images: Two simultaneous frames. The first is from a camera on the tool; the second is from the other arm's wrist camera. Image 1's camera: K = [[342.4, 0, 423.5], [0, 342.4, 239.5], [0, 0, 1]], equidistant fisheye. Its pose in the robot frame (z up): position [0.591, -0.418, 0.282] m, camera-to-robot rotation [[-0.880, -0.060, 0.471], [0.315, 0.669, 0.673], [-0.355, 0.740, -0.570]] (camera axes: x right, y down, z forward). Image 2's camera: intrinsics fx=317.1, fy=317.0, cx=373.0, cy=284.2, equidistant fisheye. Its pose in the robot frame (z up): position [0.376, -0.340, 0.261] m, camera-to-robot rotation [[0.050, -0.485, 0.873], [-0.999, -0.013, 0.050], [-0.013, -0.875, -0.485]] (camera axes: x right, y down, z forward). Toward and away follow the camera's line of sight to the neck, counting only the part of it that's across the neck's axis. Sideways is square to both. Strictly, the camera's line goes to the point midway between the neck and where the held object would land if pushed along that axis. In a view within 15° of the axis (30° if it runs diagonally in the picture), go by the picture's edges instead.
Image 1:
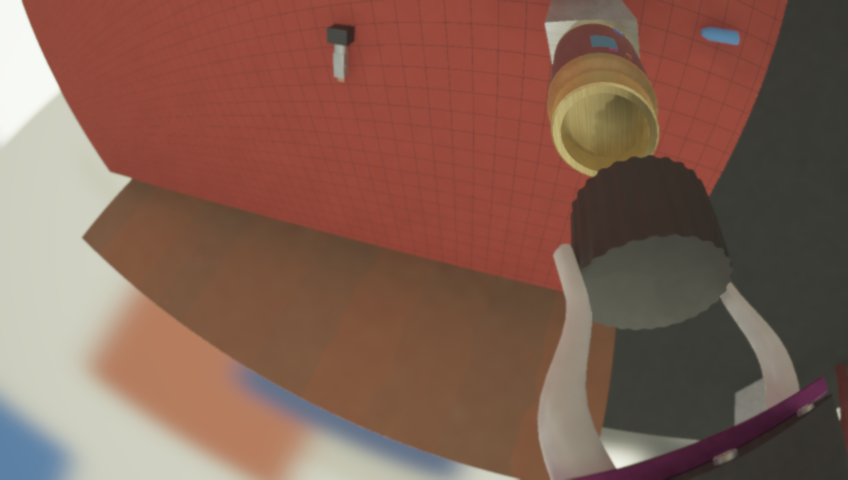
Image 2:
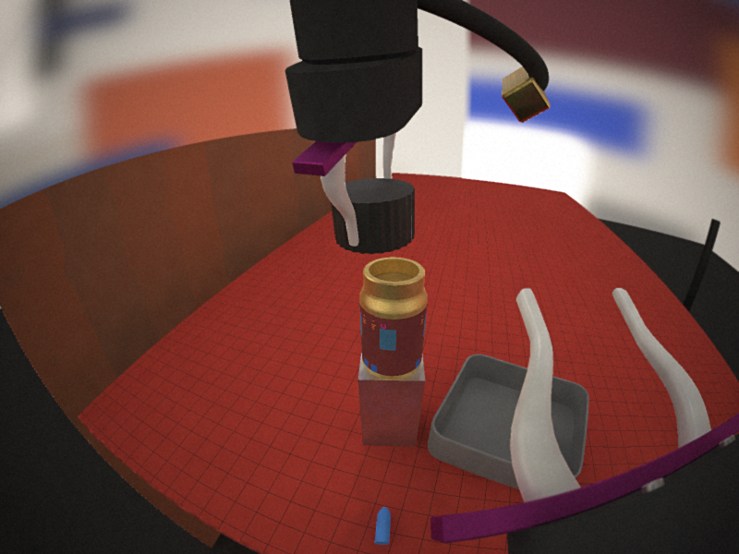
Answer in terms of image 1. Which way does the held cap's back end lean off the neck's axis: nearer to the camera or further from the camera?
further

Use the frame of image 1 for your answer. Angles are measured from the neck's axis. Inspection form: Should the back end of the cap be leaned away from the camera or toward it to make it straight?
The back end should be leaned 3° toward the camera.

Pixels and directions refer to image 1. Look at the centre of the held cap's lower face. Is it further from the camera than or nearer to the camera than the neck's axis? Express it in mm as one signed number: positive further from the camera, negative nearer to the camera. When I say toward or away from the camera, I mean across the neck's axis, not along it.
14.9

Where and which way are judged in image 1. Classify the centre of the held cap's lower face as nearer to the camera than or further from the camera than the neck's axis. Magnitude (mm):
14.9 mm further

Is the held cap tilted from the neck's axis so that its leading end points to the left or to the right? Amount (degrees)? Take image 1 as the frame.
5° left
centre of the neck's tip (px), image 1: (605, 135)
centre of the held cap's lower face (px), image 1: (640, 214)
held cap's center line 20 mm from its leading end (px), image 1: (648, 260)
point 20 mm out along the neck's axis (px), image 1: (607, 164)
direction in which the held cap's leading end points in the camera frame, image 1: [0.26, -0.77, 0.59]
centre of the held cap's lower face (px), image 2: (374, 234)
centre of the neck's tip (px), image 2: (394, 269)
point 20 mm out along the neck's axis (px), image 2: (394, 244)
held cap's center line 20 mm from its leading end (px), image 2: (373, 206)
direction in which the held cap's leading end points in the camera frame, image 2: [0.06, 0.82, 0.56]
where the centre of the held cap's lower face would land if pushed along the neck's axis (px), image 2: (375, 277)
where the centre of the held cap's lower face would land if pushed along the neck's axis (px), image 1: (633, 162)

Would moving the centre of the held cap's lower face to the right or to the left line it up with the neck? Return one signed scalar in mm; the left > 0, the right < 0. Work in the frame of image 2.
-13.5
